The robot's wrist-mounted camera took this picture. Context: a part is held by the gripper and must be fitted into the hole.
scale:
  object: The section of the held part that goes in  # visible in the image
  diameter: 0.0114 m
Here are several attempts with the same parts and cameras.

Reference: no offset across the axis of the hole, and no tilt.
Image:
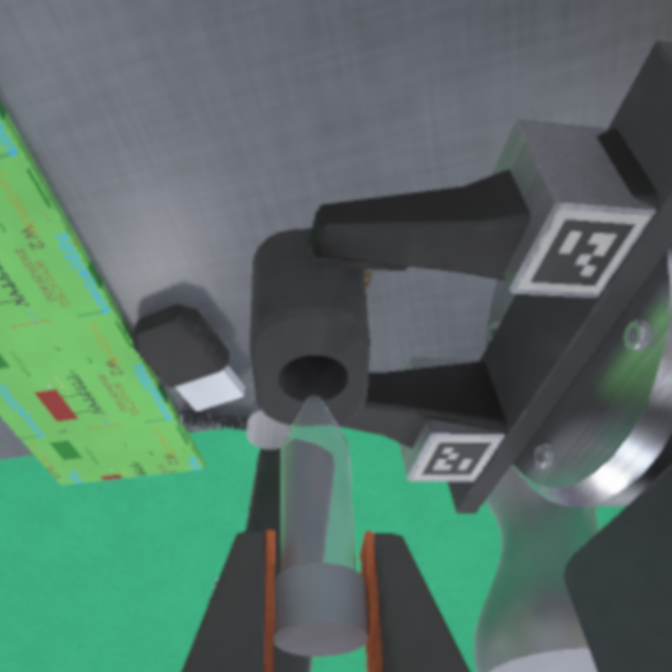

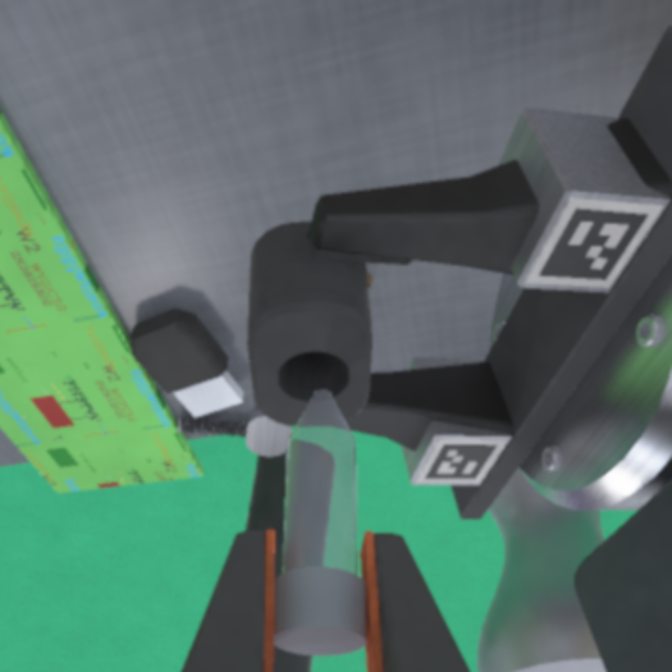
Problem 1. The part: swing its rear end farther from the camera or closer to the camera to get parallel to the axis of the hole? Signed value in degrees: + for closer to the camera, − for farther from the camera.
4

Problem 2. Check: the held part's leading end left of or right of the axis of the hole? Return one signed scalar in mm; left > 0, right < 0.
-1.4

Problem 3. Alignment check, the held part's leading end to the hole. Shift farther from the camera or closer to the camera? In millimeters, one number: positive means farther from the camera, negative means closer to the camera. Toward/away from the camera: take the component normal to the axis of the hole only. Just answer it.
-2.0
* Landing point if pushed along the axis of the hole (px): (322, 385)

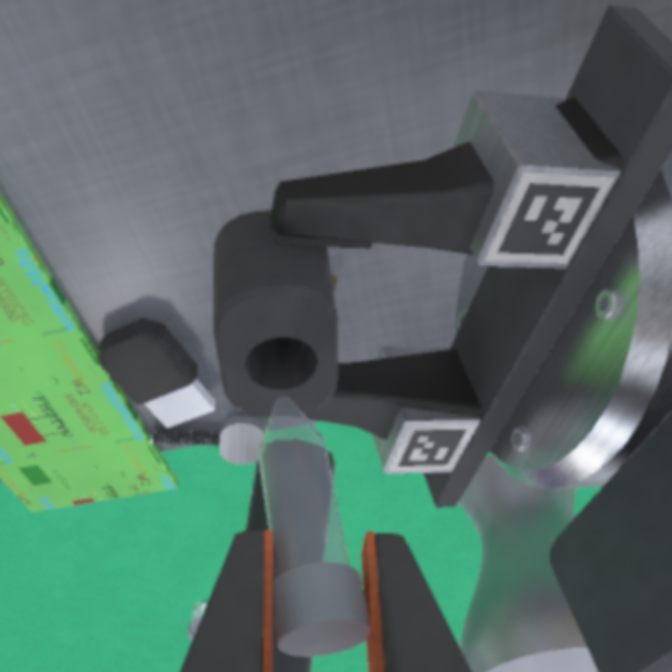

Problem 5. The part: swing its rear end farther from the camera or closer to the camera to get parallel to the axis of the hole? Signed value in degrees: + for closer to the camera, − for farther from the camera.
3

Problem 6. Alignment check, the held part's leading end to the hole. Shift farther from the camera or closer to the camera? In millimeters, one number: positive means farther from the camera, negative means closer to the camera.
-4.7
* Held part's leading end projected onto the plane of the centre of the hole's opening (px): (282, 383)

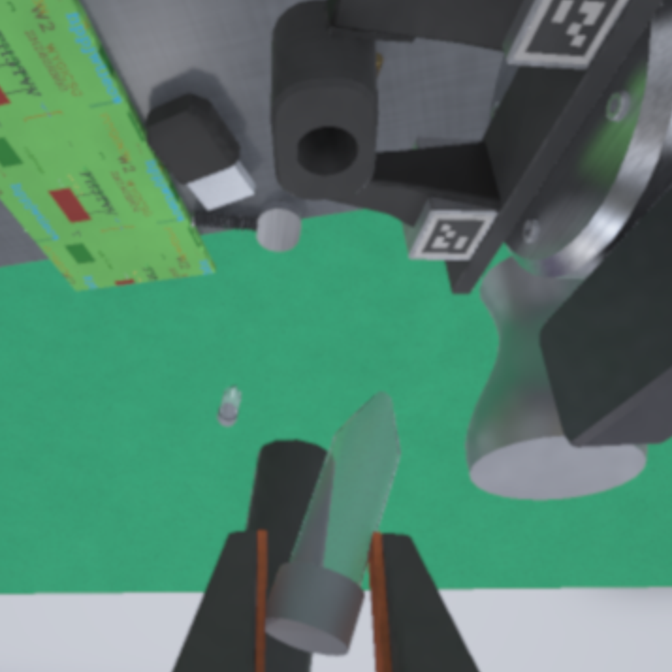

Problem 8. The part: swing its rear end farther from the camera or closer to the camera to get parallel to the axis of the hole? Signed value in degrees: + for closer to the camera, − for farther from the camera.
-9

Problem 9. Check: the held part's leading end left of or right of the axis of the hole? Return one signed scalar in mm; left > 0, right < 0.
-9.1

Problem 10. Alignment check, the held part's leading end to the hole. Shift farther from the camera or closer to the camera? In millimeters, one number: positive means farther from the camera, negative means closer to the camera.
2.6
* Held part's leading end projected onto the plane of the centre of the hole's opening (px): (372, 137)

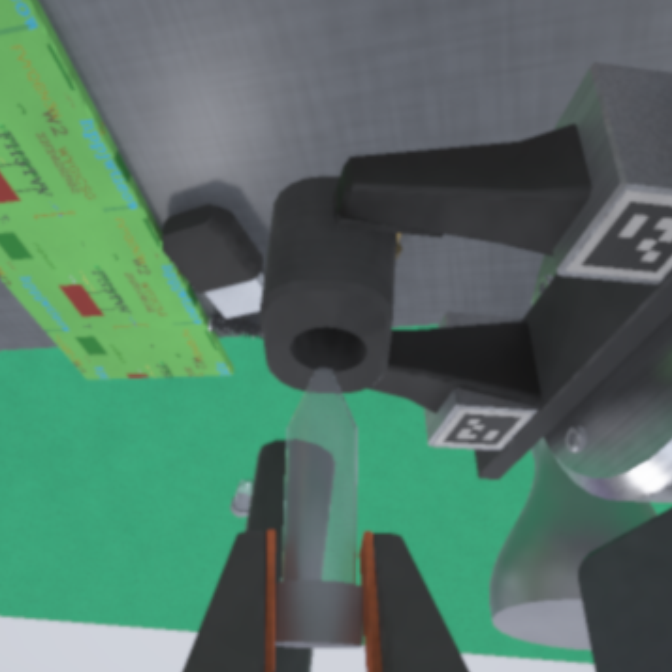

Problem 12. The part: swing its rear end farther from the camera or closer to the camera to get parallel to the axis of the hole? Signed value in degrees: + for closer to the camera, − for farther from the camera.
8

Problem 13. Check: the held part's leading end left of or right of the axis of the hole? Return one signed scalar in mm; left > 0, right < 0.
0.5

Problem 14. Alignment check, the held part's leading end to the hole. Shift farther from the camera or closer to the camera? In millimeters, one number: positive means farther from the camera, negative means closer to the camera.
-1.6
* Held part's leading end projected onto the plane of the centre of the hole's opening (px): (325, 356)

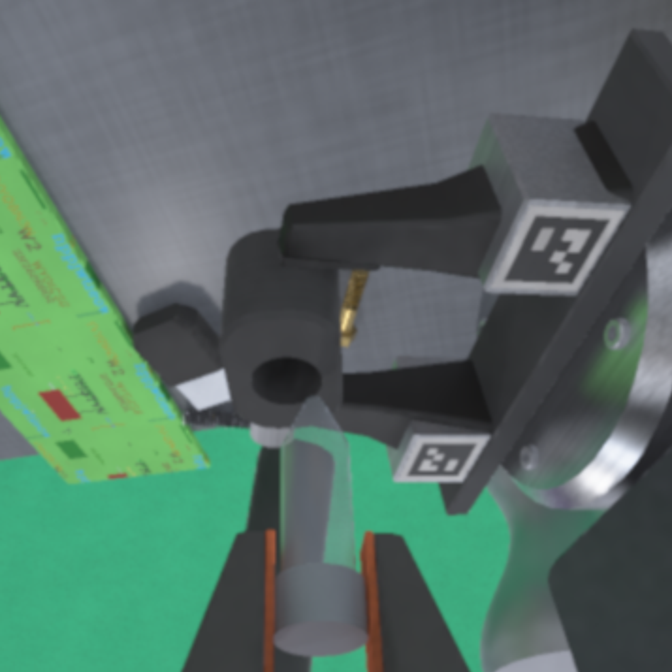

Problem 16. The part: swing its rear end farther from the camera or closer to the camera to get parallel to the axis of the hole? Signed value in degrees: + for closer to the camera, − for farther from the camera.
0

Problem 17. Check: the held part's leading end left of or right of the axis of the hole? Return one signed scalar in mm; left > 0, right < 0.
-4.9

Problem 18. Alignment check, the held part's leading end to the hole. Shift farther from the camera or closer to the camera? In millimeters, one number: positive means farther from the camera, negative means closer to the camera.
-1.4
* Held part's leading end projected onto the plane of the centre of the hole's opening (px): (313, 387)

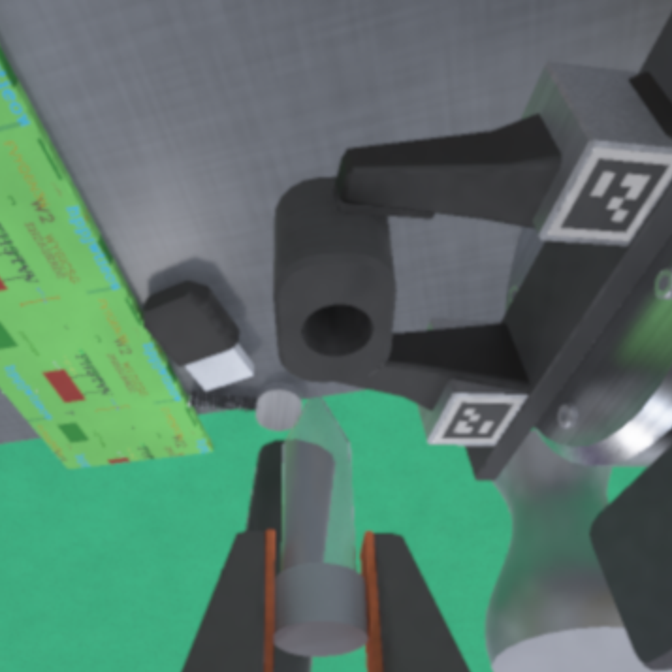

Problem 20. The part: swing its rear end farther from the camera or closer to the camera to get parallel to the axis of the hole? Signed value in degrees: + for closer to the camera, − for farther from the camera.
0

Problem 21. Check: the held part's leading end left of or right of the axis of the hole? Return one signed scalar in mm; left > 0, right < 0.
4.3

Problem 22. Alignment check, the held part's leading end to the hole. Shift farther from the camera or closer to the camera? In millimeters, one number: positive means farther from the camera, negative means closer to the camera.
-5.8
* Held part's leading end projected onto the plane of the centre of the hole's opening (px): (314, 355)

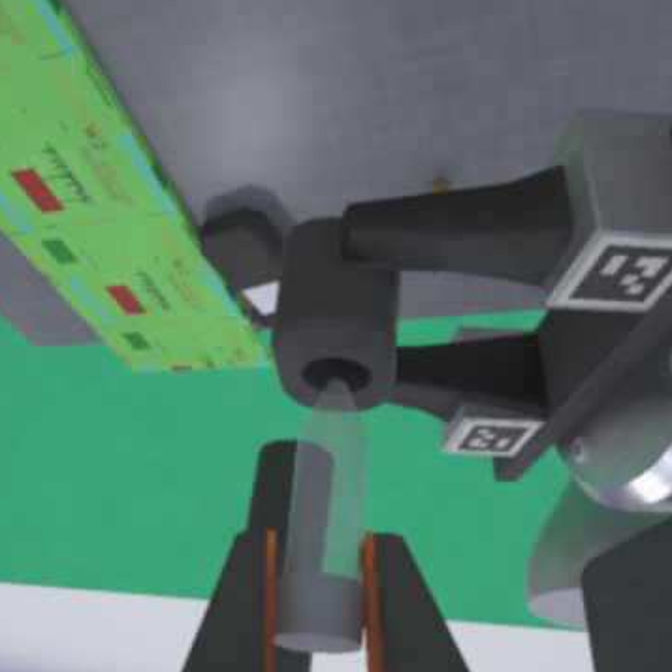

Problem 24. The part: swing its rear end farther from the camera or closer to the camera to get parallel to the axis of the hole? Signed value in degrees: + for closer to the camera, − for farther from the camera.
-2

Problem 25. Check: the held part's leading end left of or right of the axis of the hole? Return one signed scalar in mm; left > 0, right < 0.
-0.3

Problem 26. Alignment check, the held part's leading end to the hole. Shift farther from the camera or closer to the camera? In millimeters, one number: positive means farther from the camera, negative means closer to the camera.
4.5
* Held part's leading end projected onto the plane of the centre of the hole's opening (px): (339, 363)
